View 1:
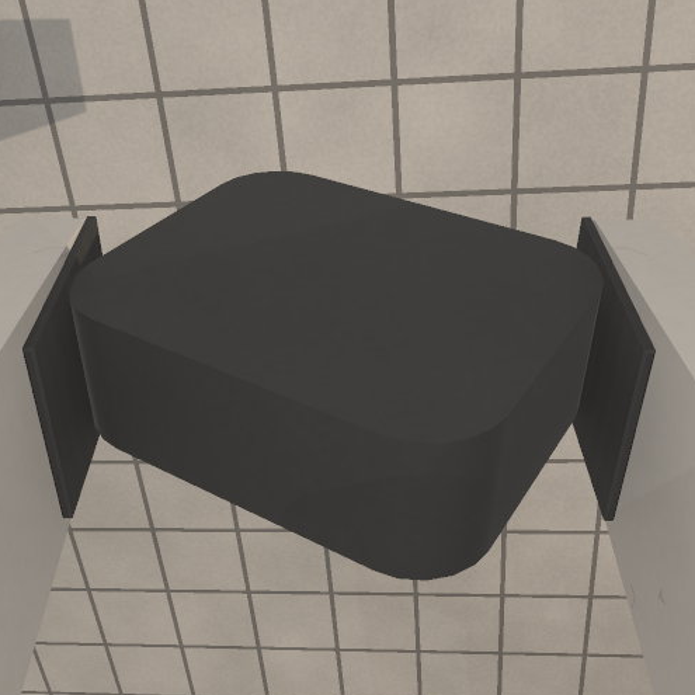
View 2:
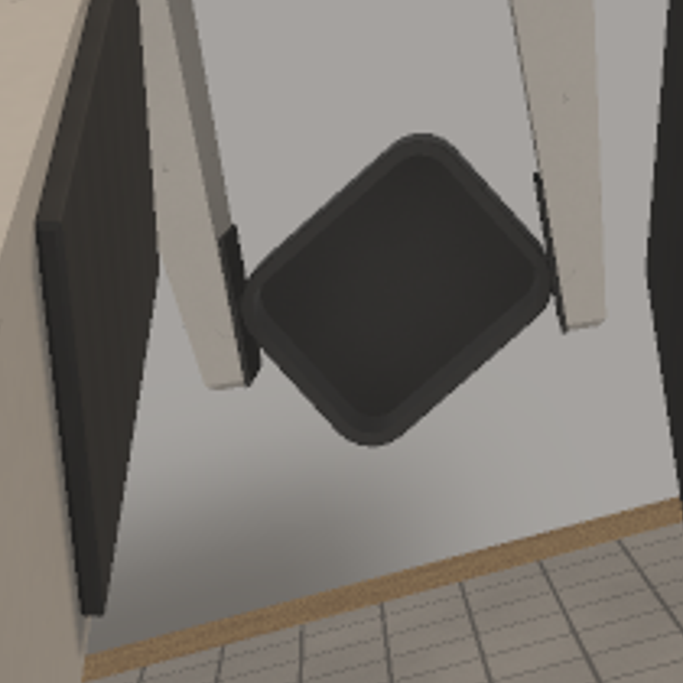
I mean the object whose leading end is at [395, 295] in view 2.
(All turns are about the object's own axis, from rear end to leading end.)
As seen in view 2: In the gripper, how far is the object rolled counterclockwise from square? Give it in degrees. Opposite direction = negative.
32

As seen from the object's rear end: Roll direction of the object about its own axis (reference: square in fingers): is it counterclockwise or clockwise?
clockwise

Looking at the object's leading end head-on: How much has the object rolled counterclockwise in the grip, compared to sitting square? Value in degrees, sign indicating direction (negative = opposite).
32

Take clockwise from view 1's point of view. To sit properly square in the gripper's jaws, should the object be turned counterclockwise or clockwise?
counterclockwise
